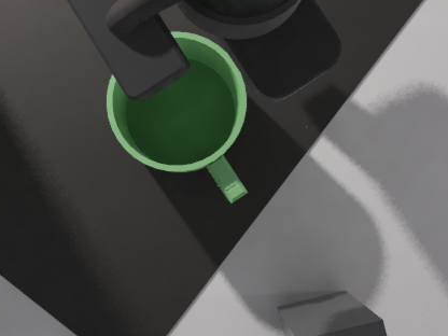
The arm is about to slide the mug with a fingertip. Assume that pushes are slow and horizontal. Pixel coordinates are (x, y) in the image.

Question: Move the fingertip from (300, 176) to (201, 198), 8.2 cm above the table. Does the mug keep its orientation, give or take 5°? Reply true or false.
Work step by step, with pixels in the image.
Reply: In the image, it goes mostly left.
The center of mass is at (183, 116). Projected to the push's height, it's at (182, 111).
The push's line passes below the center of mass.
Pushing left, below the center of mass, turns it clockwise.
Answer: false
